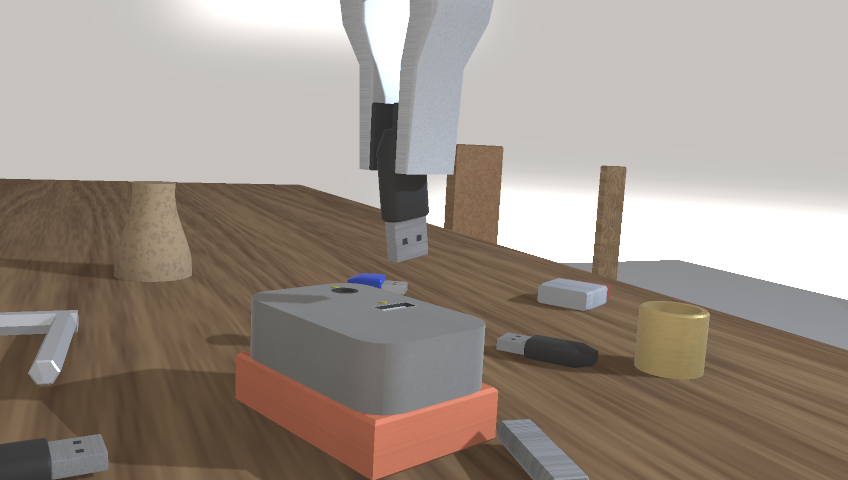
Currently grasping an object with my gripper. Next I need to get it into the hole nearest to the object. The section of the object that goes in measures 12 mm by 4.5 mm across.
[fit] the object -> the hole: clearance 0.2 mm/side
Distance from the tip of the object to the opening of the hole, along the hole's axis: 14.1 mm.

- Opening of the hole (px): (395, 306)
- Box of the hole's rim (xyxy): [373, 302, 416, 310]
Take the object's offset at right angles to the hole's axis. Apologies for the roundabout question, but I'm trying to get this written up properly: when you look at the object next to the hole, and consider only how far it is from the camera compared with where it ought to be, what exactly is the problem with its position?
It's too far from the camera
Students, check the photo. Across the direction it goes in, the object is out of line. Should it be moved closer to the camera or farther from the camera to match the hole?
Closer
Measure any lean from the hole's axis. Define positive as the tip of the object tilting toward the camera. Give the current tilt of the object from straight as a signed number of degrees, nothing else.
-5
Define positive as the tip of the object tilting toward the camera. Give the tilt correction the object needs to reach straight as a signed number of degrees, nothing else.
5
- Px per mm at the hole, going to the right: 3.4
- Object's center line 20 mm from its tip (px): (403, 190)
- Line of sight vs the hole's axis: 77°
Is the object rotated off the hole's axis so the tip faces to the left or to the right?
Right
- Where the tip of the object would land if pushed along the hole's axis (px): (406, 304)
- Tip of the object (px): (408, 257)
